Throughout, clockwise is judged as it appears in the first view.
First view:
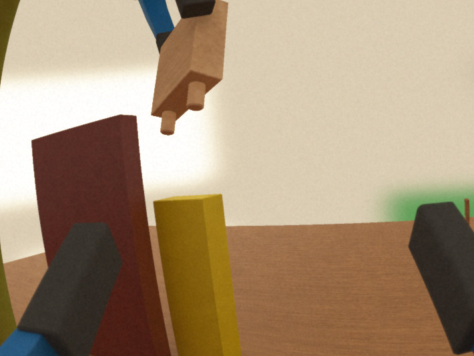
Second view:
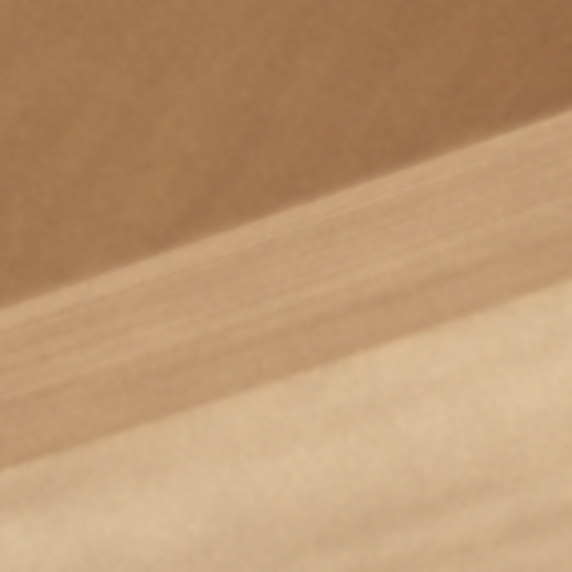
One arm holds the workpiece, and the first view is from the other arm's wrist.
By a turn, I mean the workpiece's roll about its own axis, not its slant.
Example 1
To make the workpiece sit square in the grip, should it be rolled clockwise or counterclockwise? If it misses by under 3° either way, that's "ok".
Counterclockwise
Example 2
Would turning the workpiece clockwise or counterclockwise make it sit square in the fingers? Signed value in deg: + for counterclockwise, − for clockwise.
16
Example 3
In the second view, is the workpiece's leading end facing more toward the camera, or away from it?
Away
